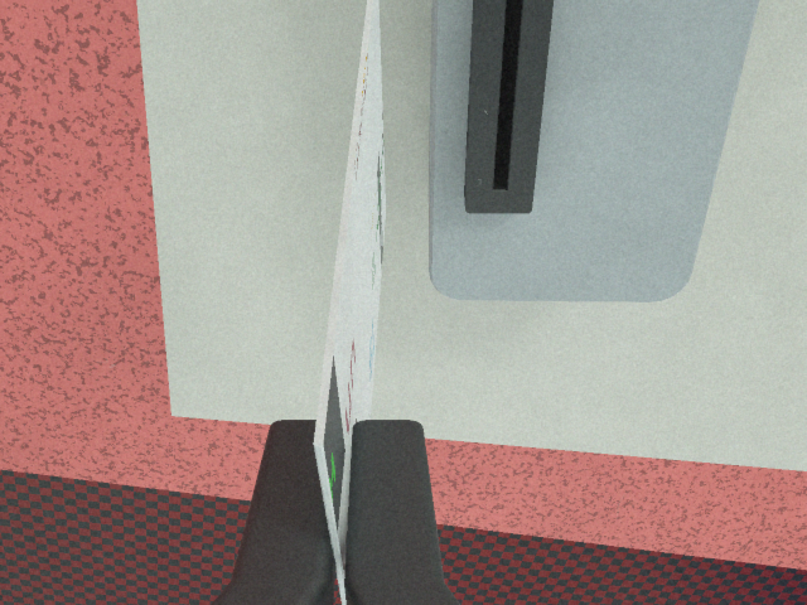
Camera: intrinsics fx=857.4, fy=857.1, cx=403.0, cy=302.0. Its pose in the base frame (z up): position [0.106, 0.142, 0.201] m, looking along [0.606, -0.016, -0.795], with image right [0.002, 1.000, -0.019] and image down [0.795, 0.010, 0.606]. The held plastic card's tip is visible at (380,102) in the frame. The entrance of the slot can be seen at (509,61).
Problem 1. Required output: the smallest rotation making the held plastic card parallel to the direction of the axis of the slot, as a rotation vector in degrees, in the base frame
[-1, -13, 0]
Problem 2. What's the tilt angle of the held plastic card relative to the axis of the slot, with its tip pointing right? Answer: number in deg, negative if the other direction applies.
2
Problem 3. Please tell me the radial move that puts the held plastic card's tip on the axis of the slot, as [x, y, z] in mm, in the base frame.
[-2.9, 24.1, 0.0]
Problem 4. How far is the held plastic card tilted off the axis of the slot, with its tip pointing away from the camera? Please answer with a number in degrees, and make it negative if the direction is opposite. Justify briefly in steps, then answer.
If it were straight, the held plastic card would be seen about 24° from end-on
It's seen about 38° from end-on
Its tail end leans 38 - 24 = 14° farther from the camera, so its tip points closer to the camera
Answer: -14
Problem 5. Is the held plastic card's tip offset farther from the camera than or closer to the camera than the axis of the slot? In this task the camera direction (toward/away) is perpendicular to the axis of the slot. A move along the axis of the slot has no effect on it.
Farther
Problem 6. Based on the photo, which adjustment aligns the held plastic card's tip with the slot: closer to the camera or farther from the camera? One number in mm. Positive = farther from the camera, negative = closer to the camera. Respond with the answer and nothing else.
-1.0
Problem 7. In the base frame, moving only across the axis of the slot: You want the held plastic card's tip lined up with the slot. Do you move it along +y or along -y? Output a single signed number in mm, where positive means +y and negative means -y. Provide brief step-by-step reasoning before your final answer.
Move right ≈ 24.3 mm, along [-0.08, 1.00, 0.00]
Move farther from the camera ≈ -1.0 mm, along [1.00, 0.08, 0.00]
y: 24.3 × 1.0 + -1.0 × 0.08 = 24.2 mm
Answer: 24.2
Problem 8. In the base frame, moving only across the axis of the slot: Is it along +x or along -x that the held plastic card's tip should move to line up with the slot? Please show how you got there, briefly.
Move right ≈ 24.3 mm, along [-0.08, 1.00, 0.00]
Move farther from the camera ≈ -1.0 mm, along [1.00, 0.08, 0.00]
x: 24.3 × -0.08 + -1.0 × 1.0 = -2.9 mm
Answer: -x
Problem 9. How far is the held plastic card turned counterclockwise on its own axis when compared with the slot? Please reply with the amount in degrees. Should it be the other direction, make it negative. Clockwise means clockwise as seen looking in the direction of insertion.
0
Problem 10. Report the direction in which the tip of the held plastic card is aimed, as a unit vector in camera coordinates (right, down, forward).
[0.04, -0.77, 0.63]
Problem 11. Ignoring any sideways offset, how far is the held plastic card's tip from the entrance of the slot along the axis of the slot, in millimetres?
12.5 mm
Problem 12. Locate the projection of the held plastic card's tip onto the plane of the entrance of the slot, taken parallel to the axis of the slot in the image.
(382,75)
